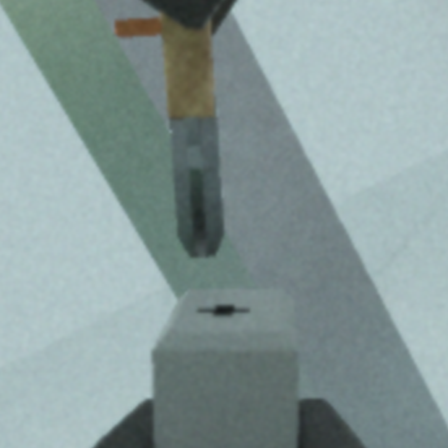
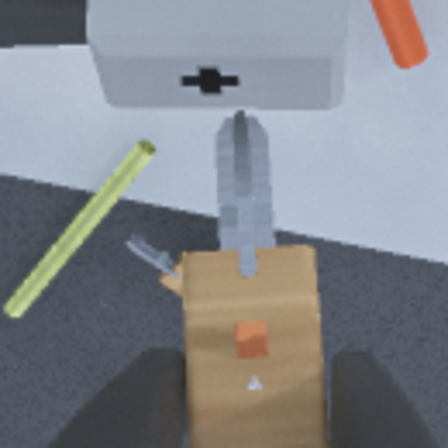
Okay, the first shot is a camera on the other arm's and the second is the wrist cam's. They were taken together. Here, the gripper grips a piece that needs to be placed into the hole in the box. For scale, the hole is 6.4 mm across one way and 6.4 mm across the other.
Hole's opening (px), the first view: [223, 310]
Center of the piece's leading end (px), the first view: [203, 257]
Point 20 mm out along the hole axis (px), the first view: [221, 139]
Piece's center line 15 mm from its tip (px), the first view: [194, 131]
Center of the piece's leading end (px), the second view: [240, 117]
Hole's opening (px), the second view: [209, 80]
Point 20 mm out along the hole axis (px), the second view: [205, 249]
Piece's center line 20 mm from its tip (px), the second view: [250, 290]
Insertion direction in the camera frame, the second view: [0.00, -0.94, 0.33]
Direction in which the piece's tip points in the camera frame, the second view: [-0.07, -0.92, 0.38]
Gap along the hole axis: 6 mm
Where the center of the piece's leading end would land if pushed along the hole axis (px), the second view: [241, 69]
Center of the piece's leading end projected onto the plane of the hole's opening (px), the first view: [203, 304]
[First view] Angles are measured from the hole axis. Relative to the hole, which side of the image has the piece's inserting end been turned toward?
Right
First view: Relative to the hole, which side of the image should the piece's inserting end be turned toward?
Left
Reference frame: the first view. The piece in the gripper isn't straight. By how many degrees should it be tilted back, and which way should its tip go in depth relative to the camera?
4°, tip away from the camera
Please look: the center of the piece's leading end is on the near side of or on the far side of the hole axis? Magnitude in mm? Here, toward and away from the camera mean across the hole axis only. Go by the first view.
Far side, 4 mm
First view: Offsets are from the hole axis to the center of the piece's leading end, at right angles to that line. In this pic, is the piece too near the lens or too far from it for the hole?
Too far
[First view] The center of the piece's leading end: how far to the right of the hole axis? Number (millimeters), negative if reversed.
-2
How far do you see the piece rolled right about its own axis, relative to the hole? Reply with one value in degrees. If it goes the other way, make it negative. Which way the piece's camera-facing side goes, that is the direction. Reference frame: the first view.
+1
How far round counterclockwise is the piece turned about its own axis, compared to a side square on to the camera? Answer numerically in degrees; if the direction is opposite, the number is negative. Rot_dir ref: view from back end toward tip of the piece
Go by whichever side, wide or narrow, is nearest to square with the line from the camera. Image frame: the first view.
-4
